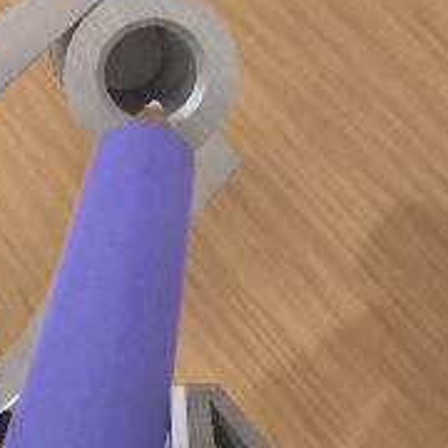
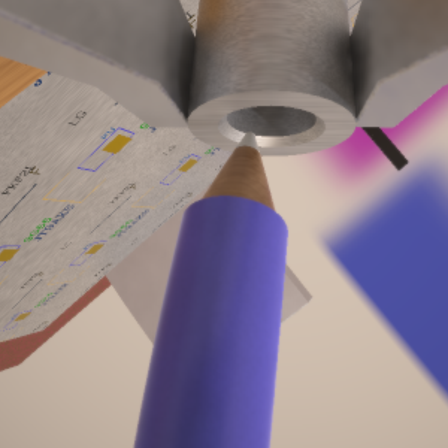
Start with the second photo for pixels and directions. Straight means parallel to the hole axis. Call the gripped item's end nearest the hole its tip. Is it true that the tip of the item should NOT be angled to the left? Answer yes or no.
no
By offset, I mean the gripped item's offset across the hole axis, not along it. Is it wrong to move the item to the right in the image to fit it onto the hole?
No
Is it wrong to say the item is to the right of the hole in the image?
Yes
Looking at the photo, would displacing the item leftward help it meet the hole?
No
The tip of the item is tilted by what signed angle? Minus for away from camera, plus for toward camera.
-23°
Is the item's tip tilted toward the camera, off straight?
No.
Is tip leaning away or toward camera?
away
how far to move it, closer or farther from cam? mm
farther, 3 mm
